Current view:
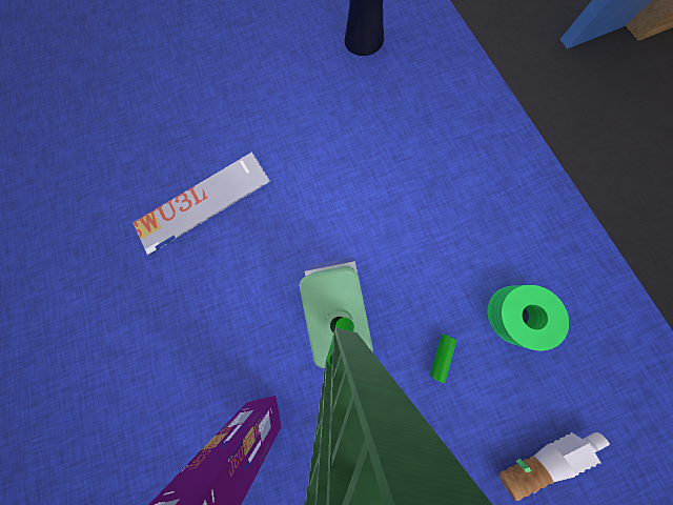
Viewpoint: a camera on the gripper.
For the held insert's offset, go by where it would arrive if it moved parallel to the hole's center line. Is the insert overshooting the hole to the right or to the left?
right
